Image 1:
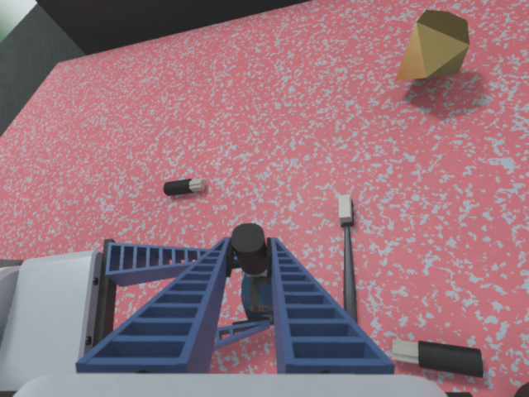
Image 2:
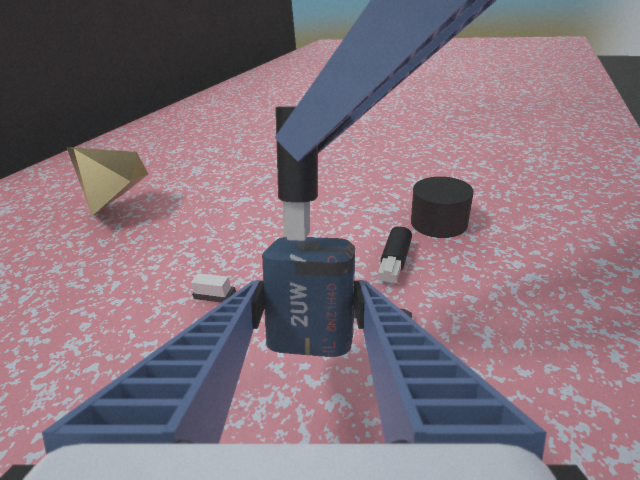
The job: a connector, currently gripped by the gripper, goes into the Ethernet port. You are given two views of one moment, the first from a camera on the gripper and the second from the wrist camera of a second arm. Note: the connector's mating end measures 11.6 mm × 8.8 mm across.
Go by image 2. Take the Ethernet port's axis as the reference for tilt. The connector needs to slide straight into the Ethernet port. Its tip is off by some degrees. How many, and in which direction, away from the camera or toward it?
3 degrees, away from the camera.
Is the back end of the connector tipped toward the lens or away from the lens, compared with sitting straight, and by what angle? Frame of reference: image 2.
Toward the lens, 3°
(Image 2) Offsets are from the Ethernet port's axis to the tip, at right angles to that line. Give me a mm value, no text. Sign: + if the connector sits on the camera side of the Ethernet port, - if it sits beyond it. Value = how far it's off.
3
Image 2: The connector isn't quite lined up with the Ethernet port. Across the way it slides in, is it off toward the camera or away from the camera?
toward
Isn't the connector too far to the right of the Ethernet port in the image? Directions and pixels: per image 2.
No
